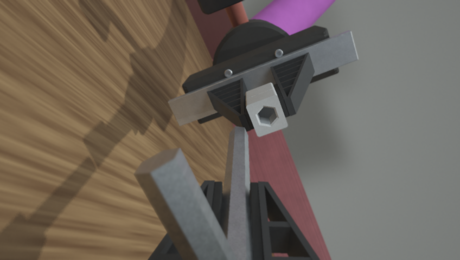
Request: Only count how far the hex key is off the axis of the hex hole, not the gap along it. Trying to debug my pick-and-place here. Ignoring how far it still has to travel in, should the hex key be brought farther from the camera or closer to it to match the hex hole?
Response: Closer

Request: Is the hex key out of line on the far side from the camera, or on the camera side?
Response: On the far side from the camera, 6.4 mm.

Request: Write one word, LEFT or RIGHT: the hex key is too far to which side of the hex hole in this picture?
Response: LEFT

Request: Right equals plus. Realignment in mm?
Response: 12.5 mm
